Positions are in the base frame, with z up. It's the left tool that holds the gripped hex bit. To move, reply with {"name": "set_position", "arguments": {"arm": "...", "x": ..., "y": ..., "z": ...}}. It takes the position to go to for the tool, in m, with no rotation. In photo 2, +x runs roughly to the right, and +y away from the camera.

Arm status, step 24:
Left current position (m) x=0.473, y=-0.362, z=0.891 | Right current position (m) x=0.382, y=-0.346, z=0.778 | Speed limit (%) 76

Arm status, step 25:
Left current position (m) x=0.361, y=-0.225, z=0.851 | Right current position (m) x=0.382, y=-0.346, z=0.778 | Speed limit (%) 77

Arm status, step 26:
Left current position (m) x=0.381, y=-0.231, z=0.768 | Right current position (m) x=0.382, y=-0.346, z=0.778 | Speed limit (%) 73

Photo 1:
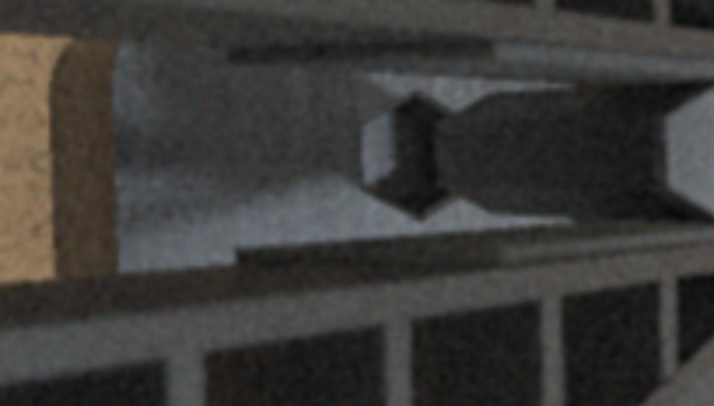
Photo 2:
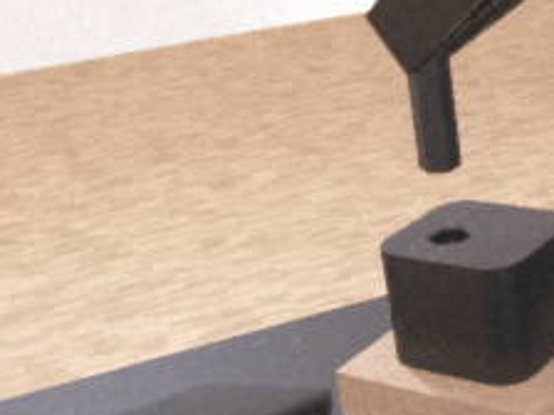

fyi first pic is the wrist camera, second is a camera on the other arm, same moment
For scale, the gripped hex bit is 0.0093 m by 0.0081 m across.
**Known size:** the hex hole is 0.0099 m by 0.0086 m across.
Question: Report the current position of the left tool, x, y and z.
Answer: x=0.381, y=-0.231, z=0.768
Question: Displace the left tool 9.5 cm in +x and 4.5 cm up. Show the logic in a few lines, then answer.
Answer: Now at x=0.381, y=-0.231, z=0.768
Move by x=0.095, y=0.000, z=0.045
x: 0.381 + 0.095 = 0.476
y: -0.231 + 0.000 = -0.231
z: 0.768 + 0.045 = 0.813
Answer: {"name": "set_position", "arguments": {"arm": "left", "x": 0.476, "y": -0.231, "z": 0.813}}
